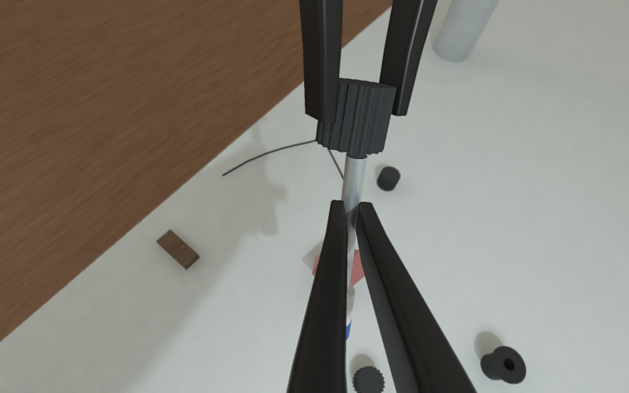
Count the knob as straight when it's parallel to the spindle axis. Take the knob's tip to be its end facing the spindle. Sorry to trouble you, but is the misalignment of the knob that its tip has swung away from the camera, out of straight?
No

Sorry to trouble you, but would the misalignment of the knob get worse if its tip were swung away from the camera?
No

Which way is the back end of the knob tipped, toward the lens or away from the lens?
Away from the lens

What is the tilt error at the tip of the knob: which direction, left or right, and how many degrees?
Left, 3°

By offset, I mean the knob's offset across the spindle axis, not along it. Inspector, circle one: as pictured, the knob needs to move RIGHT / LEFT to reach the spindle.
Right

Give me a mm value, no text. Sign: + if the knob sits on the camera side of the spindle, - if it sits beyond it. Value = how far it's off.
-4.4

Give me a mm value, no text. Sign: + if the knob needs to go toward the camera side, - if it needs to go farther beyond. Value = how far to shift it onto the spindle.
4.4

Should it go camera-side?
Yes.
